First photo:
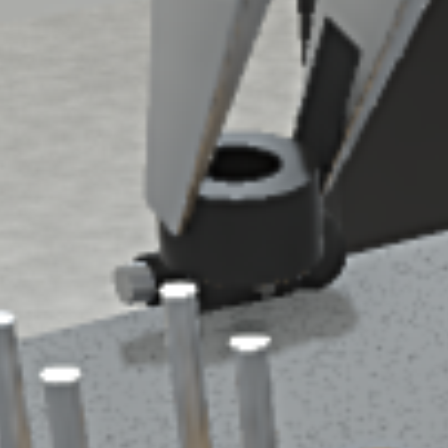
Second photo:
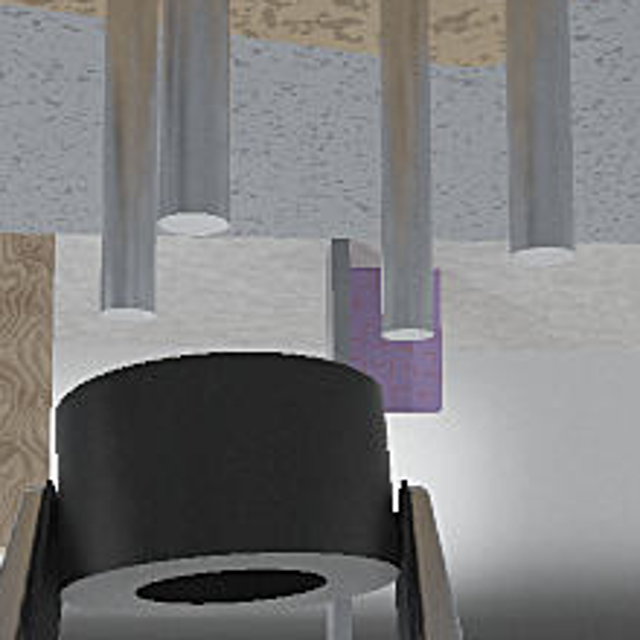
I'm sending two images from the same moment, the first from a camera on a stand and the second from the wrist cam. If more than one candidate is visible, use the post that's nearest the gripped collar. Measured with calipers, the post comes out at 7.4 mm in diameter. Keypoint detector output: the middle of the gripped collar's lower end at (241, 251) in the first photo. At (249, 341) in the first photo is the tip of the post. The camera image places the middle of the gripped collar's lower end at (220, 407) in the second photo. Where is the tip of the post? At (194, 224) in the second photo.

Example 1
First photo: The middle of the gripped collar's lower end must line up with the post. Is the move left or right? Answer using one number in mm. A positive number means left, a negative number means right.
0.3
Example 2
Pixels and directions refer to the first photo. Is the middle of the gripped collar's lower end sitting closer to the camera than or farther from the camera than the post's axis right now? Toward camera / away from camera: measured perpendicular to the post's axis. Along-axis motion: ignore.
closer
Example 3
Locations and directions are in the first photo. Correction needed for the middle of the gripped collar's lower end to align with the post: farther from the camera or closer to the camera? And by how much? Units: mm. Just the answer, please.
farther, 5.6 mm
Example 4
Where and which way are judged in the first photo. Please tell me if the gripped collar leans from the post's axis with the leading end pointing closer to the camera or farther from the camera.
farther
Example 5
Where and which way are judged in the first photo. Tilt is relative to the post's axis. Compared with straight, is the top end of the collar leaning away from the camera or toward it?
Toward
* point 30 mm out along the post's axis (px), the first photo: (234, 196)
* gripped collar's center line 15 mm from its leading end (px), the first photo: (236, 179)
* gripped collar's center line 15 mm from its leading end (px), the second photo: (229, 554)
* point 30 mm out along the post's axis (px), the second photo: (191, 507)
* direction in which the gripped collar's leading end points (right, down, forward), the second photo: [-0.07, -0.97, 0.25]
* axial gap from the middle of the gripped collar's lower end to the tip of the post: 20.5 mm
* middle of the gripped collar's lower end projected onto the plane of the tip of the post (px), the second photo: (221, 210)
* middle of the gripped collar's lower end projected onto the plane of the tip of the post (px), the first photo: (251, 350)
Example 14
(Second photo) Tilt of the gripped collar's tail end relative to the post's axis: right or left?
right
